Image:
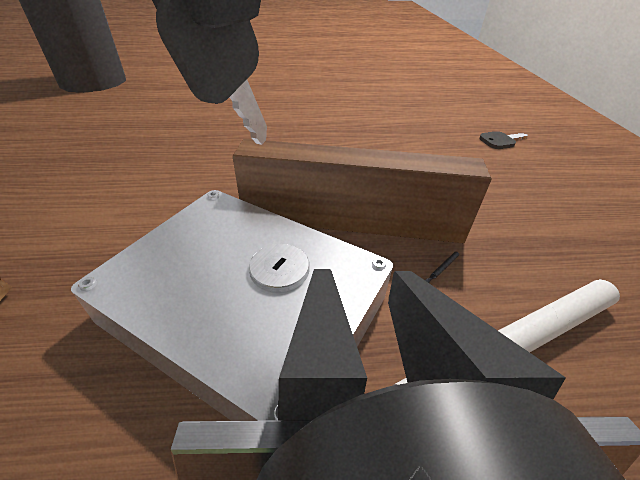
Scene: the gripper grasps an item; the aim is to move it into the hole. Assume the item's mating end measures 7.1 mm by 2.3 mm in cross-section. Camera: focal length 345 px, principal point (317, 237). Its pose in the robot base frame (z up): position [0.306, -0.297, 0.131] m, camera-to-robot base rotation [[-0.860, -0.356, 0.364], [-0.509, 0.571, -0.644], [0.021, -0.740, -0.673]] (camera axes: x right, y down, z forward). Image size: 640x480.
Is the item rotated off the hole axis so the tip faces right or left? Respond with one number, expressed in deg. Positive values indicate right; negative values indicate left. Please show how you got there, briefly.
Tip at (261, 141)
30 mm back along its center line: (214, 39)
If it were straight, that would be at (250, 26)
The difference has a component of 36.4 px left
At about 4.31 px/mm, that's 36.4 / 4.31 = 8.4 mm
Its rear end leans asin(8.4 / 30) = 16° that way, so its tip points right
=> +16
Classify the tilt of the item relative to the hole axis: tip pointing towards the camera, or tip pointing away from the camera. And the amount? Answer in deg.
away, 9°
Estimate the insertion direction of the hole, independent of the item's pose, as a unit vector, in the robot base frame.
[0.00, 0.00, -1.00]
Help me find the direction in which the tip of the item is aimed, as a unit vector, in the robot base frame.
[-0.12, -0.30, -0.95]
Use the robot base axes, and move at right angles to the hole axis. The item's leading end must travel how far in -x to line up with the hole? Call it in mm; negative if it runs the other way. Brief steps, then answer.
Move right ≈ 2.7 mm, along [-0.77, -0.63, 0.00]
Move away from the camera ≈ 4.4 mm, along [0.63, -0.77, 0.00]
x: 2.7 × -0.77 + 4.4 × 0.63 = 0.7 mm
=> -0.7
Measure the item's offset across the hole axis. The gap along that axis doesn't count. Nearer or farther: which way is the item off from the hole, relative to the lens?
Nearer
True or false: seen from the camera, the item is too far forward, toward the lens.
True
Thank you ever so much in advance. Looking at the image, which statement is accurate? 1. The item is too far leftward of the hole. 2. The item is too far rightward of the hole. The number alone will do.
1
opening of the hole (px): (279, 263)
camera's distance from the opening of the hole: 14.7 cm
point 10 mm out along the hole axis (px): (278, 246)
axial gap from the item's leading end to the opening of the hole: 58.2 mm
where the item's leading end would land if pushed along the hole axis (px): (273, 272)
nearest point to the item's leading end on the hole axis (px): (269, 134)
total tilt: 19°
